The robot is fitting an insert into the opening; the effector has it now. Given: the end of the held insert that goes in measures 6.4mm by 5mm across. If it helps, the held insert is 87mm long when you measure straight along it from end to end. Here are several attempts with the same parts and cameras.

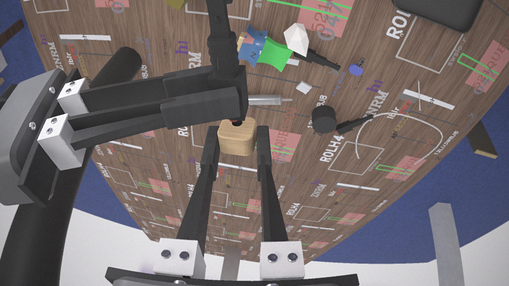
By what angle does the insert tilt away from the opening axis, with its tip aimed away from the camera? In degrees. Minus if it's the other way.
5.4
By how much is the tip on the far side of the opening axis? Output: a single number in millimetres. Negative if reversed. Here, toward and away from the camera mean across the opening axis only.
-5.1
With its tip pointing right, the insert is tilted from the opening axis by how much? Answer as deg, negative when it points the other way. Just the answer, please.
1.7
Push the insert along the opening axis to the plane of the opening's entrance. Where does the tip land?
(234, 128)

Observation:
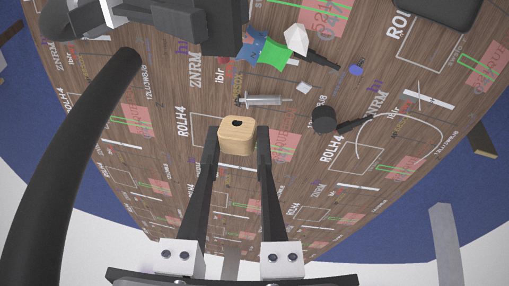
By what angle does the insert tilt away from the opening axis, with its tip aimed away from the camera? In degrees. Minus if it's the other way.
0.0
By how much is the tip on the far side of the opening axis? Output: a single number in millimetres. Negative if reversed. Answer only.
-5.3
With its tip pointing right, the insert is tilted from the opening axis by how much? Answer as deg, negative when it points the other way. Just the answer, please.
0.0
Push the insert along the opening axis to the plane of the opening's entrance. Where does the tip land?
(232, 128)

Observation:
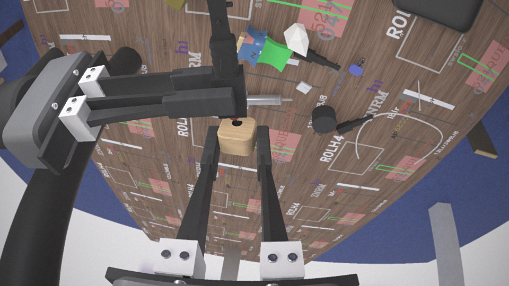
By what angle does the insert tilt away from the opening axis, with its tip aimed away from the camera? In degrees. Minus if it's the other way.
5.4
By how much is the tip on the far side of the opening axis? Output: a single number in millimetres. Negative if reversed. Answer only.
0.5
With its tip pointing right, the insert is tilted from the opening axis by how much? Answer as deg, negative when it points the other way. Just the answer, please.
1.9
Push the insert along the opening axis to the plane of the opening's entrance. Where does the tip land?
(234, 122)

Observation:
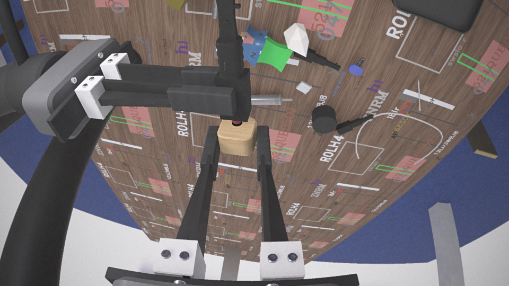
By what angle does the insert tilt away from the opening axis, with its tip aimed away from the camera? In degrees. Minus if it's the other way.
0.0
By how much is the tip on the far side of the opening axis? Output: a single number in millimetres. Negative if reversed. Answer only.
0.0
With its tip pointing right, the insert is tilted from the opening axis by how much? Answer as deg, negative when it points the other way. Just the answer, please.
0.0
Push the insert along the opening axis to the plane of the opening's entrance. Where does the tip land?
(237, 122)

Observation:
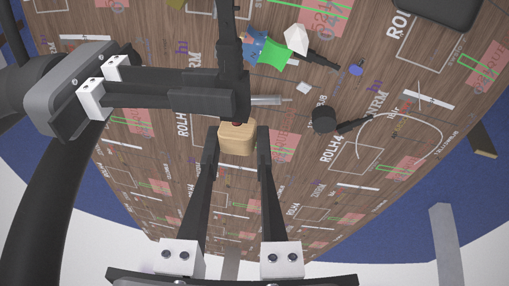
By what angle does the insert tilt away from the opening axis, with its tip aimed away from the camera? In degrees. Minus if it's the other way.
-0.4
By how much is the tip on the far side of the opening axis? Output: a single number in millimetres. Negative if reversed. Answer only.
0.1
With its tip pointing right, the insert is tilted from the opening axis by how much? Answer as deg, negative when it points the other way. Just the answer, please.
0.1
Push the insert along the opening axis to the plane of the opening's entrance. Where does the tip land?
(236, 122)

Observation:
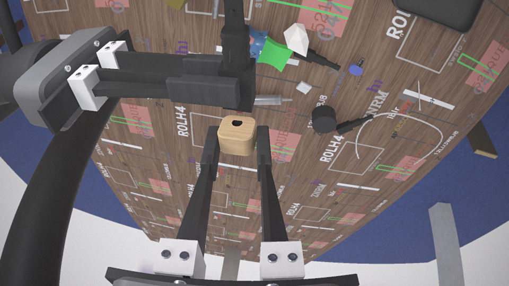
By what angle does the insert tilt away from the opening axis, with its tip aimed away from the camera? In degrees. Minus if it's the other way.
9.0
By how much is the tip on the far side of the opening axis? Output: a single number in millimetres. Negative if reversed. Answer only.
-0.8
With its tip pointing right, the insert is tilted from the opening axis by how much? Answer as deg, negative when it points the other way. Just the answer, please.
-0.7
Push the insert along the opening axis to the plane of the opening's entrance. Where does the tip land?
(241, 123)

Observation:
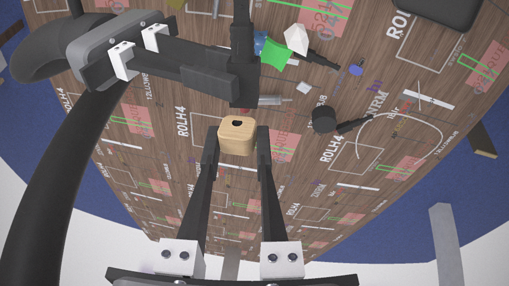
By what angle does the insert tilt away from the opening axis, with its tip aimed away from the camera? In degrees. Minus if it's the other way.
-6.1
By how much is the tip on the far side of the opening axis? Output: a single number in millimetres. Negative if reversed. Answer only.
5.2
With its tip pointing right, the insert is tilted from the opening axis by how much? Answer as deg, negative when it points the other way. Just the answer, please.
-1.7
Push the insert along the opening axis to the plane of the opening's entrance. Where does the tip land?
(245, 116)
